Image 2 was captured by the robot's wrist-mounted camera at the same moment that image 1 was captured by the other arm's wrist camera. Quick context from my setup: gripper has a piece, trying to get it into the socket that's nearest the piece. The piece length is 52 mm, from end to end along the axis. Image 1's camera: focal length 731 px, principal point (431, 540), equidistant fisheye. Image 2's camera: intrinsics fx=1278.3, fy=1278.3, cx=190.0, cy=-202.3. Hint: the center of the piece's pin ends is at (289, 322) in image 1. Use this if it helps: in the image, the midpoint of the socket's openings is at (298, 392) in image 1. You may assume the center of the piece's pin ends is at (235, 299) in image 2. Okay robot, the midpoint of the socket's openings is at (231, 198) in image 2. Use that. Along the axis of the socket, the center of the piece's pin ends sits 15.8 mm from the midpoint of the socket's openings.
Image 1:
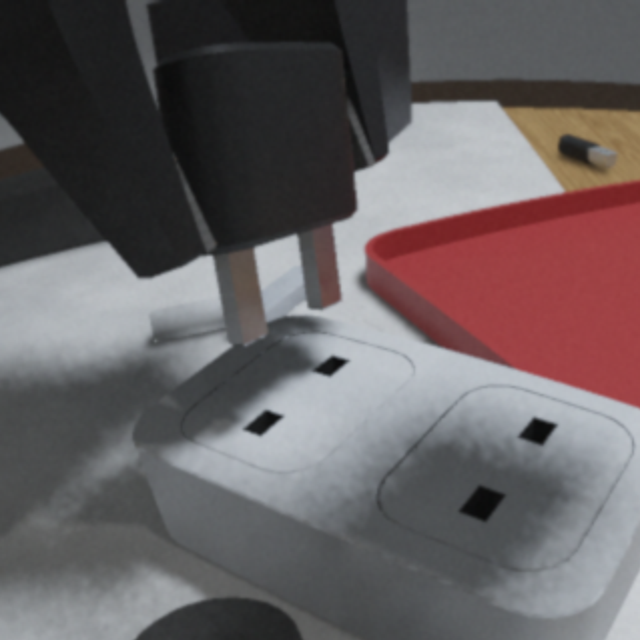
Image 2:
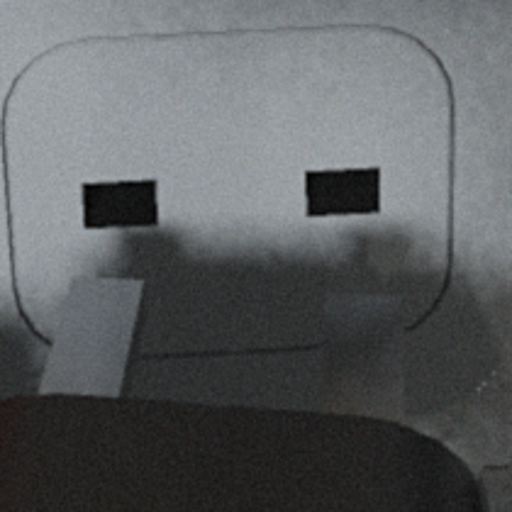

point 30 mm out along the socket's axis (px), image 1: (276, 257)
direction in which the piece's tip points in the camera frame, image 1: [0.08, 0.84, 0.54]
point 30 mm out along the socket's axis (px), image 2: (262, 410)
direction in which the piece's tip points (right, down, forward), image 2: [0.13, -0.39, 0.91]
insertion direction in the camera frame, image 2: [-0.05, -0.23, 0.97]
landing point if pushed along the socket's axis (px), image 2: (222, 201)
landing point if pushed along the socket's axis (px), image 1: (300, 390)
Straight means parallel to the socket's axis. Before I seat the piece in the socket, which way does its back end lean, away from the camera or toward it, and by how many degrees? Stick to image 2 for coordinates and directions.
Away from the camera, by 9 degrees.
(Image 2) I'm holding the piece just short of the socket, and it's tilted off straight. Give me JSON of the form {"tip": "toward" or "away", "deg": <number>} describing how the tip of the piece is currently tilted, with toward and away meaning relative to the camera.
{"tip": "toward", "deg": 9}
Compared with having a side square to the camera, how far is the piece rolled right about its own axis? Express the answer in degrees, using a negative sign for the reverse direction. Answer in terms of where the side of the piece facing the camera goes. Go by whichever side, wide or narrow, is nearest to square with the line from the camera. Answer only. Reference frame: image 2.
-7
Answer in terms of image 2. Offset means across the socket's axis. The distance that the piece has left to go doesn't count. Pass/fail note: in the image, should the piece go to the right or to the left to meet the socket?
To the right
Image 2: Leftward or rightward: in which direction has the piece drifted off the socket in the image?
Leftward
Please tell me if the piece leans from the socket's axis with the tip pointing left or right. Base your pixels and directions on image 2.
right
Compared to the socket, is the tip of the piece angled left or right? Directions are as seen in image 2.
Right.
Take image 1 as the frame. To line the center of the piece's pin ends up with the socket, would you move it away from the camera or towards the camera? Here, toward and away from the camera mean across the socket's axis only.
towards
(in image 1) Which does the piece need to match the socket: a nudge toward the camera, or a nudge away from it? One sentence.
It needs a nudge toward the camera.
